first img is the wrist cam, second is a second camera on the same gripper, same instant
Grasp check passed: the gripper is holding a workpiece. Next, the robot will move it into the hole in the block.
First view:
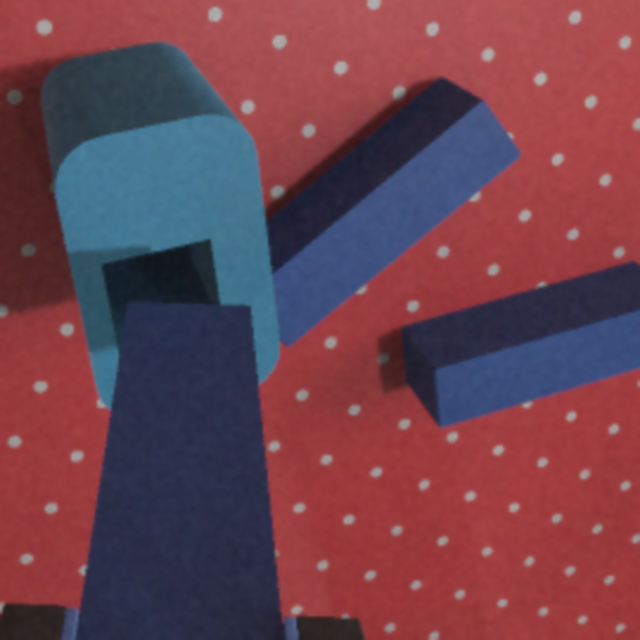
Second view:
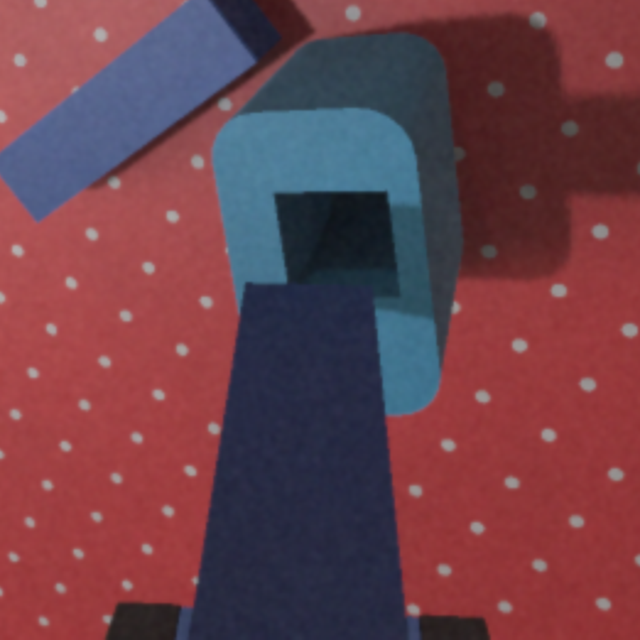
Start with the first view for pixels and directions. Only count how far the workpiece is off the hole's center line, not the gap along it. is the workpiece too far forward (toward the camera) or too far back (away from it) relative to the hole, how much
too far forward, 4.2 mm

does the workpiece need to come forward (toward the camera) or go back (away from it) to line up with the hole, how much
back, 4.2 mm

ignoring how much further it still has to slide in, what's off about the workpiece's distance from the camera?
it's too close

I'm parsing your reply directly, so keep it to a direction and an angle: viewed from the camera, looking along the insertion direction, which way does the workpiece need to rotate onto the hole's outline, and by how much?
counterclockwise 9°

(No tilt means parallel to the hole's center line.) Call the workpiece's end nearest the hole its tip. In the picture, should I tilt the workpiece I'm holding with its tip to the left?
Yes

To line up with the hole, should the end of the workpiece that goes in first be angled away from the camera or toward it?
toward

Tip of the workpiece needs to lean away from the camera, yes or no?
No
